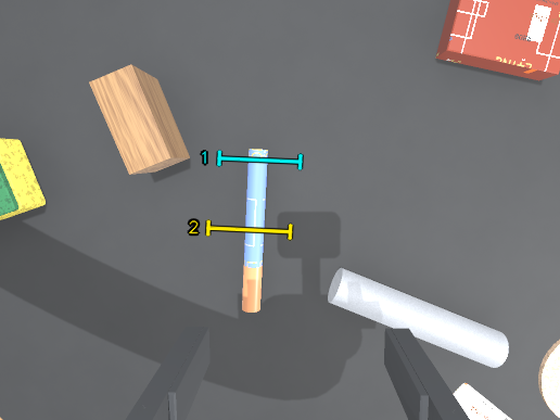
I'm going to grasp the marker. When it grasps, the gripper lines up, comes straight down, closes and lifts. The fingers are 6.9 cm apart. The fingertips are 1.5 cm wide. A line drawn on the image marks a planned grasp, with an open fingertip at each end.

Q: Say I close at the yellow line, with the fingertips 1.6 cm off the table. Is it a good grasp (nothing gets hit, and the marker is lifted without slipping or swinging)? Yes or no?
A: No
